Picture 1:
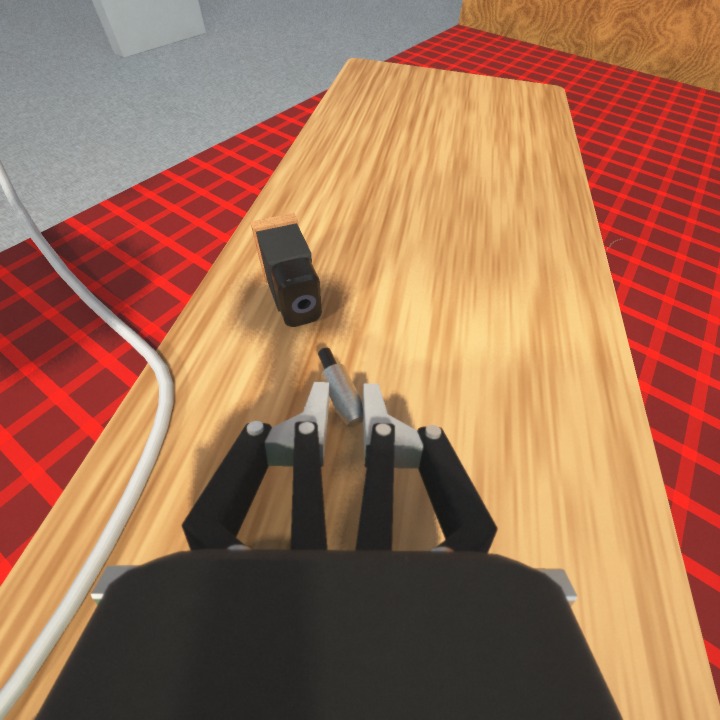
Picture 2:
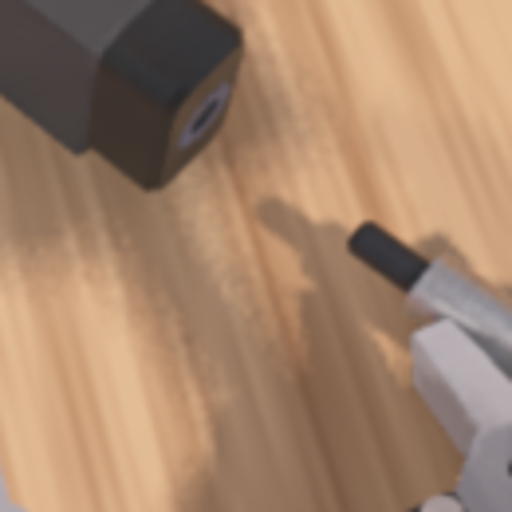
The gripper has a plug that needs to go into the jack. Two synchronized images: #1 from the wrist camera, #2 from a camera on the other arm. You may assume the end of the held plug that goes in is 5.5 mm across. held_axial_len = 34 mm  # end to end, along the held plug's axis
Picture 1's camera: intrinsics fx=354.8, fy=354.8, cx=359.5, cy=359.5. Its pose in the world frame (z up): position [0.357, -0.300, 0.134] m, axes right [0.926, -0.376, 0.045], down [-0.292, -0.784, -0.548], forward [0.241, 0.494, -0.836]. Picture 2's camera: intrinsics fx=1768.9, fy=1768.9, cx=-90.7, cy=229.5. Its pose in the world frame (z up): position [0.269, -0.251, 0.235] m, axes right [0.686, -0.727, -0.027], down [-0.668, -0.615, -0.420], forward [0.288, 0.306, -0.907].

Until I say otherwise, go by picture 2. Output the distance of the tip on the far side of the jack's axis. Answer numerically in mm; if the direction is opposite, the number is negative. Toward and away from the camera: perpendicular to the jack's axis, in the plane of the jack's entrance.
0.3
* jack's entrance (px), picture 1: (304, 304)
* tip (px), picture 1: (323, 350)
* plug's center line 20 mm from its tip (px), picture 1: (341, 390)
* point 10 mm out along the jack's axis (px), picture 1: (311, 320)
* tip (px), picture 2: (355, 232)
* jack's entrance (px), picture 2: (204, 115)
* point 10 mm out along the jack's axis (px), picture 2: (261, 159)
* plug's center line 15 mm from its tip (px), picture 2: (448, 299)
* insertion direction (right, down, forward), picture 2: [-0.73, -0.61, 0.31]
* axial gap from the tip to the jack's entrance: 26.1 mm
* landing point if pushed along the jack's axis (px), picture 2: (204, 117)
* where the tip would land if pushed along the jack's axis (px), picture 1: (304, 304)
